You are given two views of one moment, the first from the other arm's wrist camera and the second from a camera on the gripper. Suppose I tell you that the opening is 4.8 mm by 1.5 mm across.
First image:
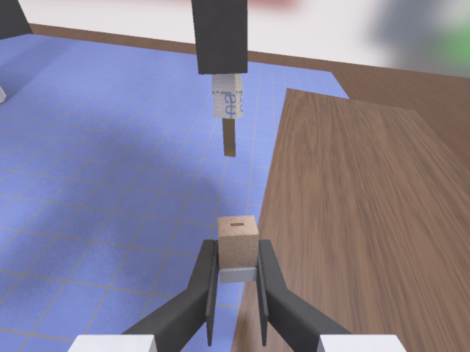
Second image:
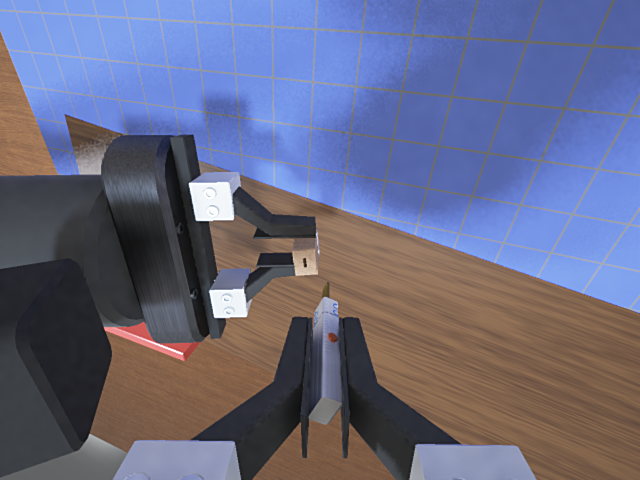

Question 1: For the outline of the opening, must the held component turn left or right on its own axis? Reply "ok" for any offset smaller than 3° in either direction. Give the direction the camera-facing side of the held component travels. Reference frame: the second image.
Left
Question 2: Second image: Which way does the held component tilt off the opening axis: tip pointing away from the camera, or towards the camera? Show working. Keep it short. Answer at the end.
If it were straight, the held component would be seen about 35° from end-on
It's seen about 33° from end-on
Its tail end leans 35 - 33 = 2° towards the camera, so its tip points away from the camera
So: Away
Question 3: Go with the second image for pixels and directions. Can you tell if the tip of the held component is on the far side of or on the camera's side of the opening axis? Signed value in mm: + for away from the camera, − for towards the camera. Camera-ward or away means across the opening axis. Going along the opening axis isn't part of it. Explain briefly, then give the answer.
The second image: tip at (325, 286), opening at (304, 262)
The first image: tip at (229, 156), opening at (237, 224)
Let g be the gap along the axis, d the offset away from the second image's camera, and s the offset to the right in the second image
s ≈ 9.6 mm
In the second image it looks 7.5 mm out along the axis: 0.52 g + 0.86 d - 0.06 s = 7.5
In the first image it looks 23.1 mm out along the axis: 0.78 g - 0.06 d + 0.62 s = 23.1
Solving: g = 21.7 mm, d = -3.7 mm
So: -3.7
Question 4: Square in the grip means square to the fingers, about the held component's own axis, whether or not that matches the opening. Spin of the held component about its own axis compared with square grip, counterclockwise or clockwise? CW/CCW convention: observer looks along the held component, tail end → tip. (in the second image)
Clockwise
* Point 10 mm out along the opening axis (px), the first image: (237, 200)
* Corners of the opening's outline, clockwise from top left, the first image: (230, 223), (243, 222), (244, 225), (230, 226)
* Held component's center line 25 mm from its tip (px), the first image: (226, 79)
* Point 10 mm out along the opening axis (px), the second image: (302, 275)
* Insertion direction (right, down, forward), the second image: [0.03, -0.41, 0.91]
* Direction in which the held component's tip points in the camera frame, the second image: [0.01, -0.38, 0.93]
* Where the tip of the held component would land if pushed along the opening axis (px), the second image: (326, 257)
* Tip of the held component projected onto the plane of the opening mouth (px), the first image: (230, 208)
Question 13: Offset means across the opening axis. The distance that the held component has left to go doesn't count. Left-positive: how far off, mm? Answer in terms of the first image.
2.5 mm
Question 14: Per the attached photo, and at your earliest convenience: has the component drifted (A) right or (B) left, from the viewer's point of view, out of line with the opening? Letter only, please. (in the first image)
B
